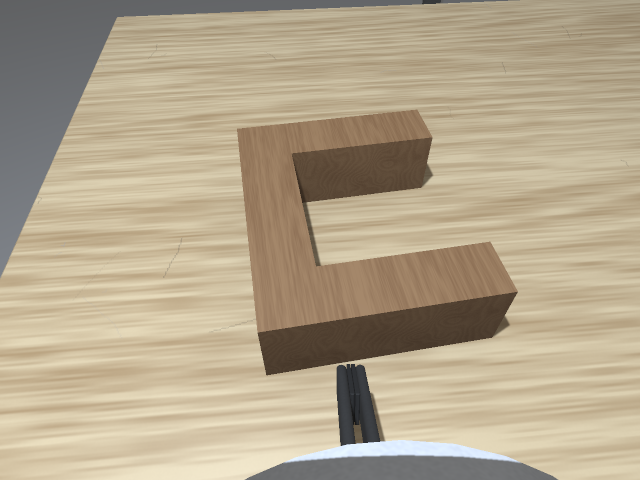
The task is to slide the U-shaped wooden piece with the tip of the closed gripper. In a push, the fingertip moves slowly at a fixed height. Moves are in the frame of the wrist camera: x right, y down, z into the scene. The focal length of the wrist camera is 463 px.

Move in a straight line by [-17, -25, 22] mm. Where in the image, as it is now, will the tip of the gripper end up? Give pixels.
[302, 294]

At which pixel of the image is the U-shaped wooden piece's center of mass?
[332, 226]

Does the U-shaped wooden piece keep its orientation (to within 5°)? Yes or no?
No
